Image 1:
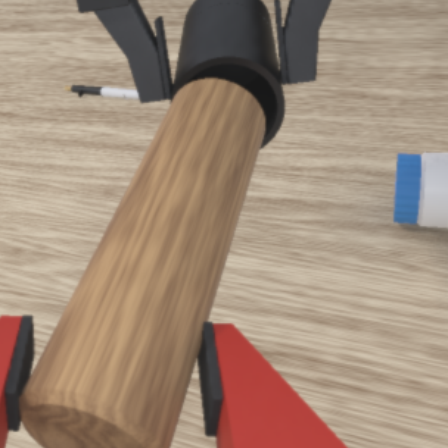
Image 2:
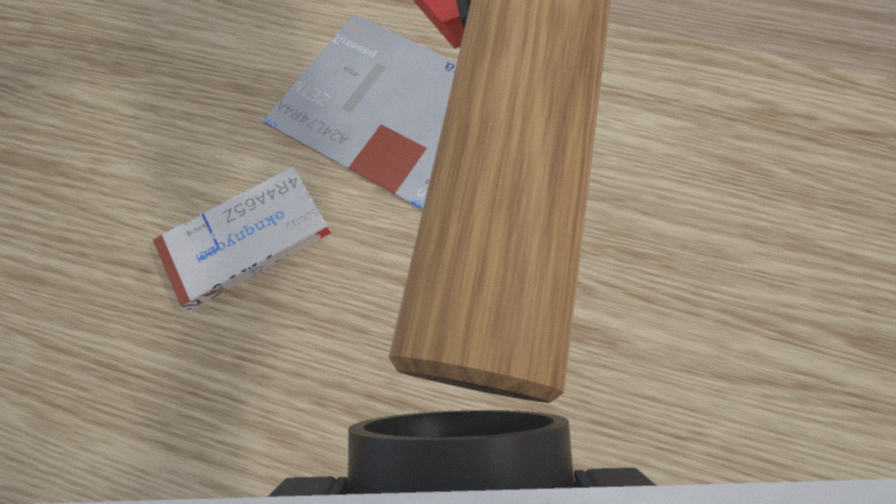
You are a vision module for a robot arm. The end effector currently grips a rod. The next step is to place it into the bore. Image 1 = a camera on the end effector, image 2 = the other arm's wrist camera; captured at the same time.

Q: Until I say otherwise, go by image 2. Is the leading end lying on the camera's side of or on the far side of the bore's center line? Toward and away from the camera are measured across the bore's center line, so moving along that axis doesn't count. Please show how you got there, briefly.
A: Image 2: leading end at [472, 387], bore at [458, 421]
Image 1: leading end at [218, 117], bore at [226, 110]
Let g be the gap along the axis, d the offset away from image 2's camera, and s the offset to the right in image 2
s ≈ 2.8 mm
In image 2 it looks 5.7 mm out along the axis: 0.99 g + 0.12 d = 5.7
In image 1 it looks 2.2 mm out along the axis: 0.46 g + 0.88 d + 0.1 s = 2.2
Solving: g = 5.9 mm, d = -0.9 mm
=> Camera's side
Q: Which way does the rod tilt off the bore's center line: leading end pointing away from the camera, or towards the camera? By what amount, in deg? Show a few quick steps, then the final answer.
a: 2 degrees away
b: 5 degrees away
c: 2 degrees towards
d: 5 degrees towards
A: If it were straight, the rod would be seen about 87° from end-on
It's seen about 92° from end-on
Its back end leans 92 - 87 = 5° away from the camera, so its leading end points towards the camera
=> d
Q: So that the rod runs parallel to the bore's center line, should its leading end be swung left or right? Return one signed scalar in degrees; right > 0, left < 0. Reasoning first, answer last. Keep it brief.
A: Leading end at [472, 387]
50 mm back along its center line: [515, 142]
If it were straight, that would be at [460, 127]
The difference has a component of 55.5 px right
At about 4.89 px/mm, that's 55.5 / 4.89 = 11.3 mm
Its back end leans asin(11.3 / 50) = 13° that way, so its leading end points left
=> 13
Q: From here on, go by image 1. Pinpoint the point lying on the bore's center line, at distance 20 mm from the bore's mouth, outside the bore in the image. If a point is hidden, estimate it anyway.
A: [226, 140]
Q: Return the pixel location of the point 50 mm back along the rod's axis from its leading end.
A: [175, 223]
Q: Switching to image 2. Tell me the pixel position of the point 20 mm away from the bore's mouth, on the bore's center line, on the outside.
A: [453, 308]
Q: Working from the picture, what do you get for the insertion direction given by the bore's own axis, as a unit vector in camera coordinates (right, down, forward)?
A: [0.04, 0.97, -0.23]
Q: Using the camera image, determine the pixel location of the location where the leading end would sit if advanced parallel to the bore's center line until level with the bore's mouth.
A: [474, 421]
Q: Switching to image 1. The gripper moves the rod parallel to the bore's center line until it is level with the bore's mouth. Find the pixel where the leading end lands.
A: [218, 109]
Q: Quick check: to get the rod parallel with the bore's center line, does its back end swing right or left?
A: Right
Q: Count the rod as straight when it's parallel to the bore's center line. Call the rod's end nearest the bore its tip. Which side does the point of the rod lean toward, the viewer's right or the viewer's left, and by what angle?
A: The viewer's right, 12°
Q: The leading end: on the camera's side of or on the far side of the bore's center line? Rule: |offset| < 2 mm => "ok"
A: ok
